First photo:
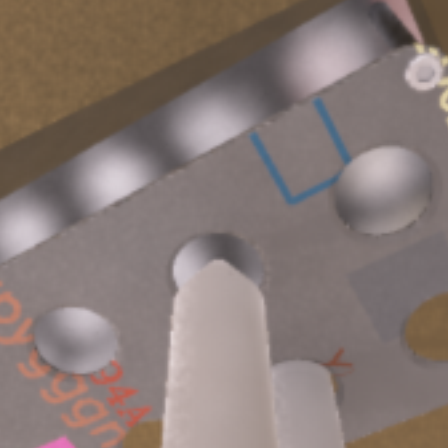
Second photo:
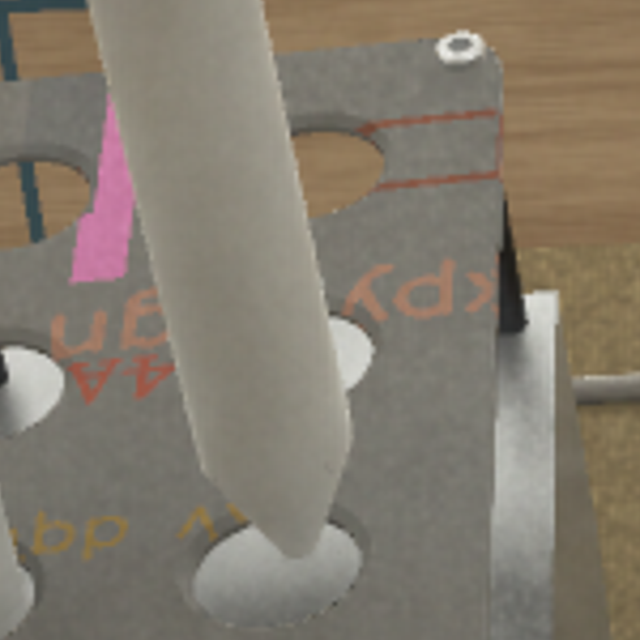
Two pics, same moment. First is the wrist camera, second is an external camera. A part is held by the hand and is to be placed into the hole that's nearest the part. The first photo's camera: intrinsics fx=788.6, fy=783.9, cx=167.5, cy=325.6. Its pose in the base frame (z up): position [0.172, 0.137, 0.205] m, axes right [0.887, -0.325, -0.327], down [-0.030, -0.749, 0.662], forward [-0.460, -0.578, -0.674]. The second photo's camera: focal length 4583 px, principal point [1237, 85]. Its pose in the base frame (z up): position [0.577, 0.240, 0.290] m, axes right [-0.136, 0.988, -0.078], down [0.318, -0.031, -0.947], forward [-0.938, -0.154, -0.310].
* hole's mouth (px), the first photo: [218, 276]
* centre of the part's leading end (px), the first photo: [218, 268]
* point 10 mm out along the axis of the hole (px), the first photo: [218, 300]
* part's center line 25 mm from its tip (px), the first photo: [219, 335]
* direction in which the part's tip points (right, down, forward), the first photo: [0.05, -0.56, 0.83]
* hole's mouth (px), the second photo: [274, 561]
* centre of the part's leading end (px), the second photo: [299, 546]
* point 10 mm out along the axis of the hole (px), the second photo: [260, 499]
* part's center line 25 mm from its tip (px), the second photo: [262, 384]
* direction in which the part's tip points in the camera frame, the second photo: [0.04, 0.80, 0.60]
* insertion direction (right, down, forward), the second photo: [0.04, 0.80, 0.60]
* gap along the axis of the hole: 3.9 mm
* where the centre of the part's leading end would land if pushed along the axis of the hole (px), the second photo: [304, 570]
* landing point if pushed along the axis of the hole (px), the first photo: [218, 259]
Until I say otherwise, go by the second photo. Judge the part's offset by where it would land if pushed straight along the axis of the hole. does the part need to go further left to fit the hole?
yes
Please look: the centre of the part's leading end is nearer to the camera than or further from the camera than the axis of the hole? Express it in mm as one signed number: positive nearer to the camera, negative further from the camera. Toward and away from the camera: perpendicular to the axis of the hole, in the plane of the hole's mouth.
2.7
